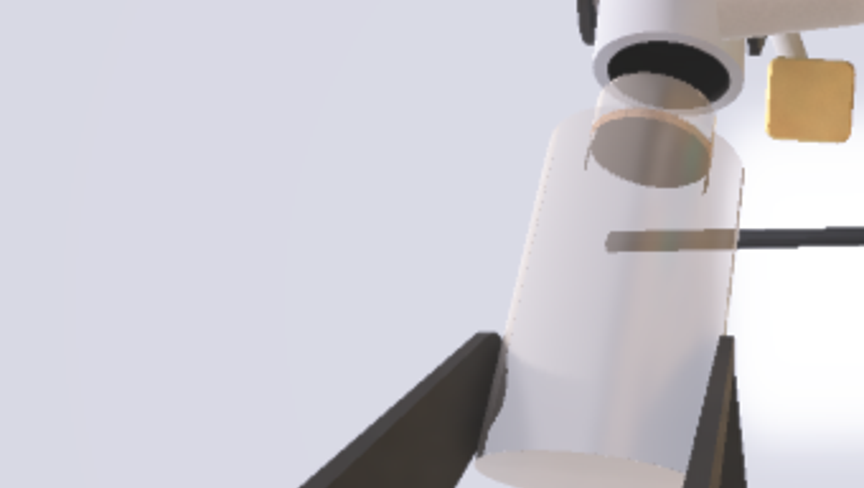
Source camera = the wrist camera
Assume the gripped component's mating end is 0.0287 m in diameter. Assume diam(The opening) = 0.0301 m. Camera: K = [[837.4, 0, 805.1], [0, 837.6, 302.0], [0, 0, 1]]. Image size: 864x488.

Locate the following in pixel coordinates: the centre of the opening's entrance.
(669, 77)

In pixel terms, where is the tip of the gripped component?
(658, 110)

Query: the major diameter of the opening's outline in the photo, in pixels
124

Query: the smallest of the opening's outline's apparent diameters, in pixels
67

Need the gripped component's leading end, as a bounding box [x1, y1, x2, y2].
[601, 72, 714, 143]

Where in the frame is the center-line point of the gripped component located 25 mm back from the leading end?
(643, 198)

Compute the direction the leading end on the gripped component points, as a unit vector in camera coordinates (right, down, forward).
[0.07, -0.91, 0.42]

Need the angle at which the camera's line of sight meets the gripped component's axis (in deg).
54

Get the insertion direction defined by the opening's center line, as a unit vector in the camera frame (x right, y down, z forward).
[0.01, -0.95, 0.31]

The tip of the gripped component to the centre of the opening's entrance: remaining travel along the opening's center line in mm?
9.2 mm

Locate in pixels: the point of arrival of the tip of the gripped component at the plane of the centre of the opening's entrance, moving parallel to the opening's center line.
(660, 77)

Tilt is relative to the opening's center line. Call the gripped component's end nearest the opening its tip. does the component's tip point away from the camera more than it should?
yes

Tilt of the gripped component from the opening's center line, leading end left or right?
right

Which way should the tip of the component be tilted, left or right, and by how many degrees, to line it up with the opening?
Left, 5 degrees

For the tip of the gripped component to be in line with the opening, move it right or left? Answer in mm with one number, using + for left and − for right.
-2.1

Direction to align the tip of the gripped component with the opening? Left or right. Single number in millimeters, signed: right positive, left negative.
2.1
